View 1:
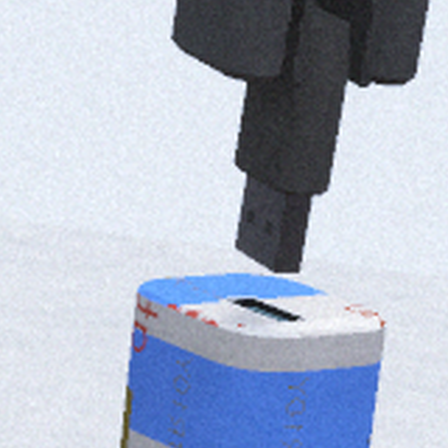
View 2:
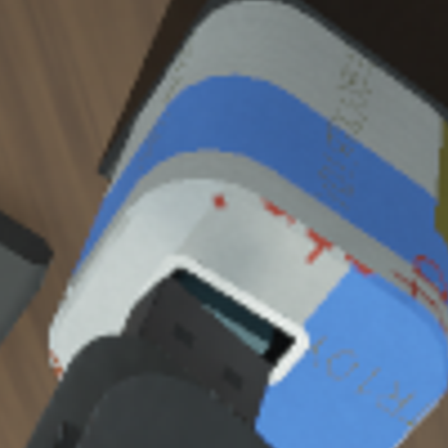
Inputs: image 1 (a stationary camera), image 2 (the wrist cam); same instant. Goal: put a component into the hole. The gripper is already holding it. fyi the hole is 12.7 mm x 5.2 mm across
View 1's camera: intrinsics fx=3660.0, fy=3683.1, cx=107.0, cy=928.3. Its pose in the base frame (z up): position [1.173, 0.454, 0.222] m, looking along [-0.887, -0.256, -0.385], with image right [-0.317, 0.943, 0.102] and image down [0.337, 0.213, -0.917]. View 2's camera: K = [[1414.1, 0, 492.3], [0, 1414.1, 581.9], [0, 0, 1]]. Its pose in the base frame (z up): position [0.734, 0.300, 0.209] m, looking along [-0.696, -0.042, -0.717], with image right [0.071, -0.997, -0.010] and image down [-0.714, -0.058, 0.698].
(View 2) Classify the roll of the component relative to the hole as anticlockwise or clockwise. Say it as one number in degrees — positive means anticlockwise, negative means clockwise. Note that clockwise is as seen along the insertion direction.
-9.4

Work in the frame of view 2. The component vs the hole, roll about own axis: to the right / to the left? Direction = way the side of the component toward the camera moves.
right
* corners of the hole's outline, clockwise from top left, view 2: (177, 262), (299, 338), (269, 375), (148, 302)

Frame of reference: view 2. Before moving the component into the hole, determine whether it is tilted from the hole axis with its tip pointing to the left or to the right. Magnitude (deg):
right, 3.7°

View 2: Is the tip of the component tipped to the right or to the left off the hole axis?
right
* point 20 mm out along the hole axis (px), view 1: (282, 173)
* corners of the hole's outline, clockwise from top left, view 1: (225, 300), (252, 298), (307, 320), (280, 322)
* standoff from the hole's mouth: 8.0 mm
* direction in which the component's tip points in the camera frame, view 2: [0.06, -0.67, 0.74]
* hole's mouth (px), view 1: (266, 310)
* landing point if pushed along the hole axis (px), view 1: (260, 315)
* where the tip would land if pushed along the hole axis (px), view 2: (219, 283)

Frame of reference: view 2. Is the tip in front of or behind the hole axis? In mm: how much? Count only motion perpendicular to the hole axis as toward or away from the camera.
in front, 3.7 mm
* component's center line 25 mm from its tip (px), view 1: (295, 89)
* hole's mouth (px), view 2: (224, 320)
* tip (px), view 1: (266, 261)
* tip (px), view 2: (205, 335)

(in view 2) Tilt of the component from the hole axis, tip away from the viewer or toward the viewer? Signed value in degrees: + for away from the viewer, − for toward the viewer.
1.2
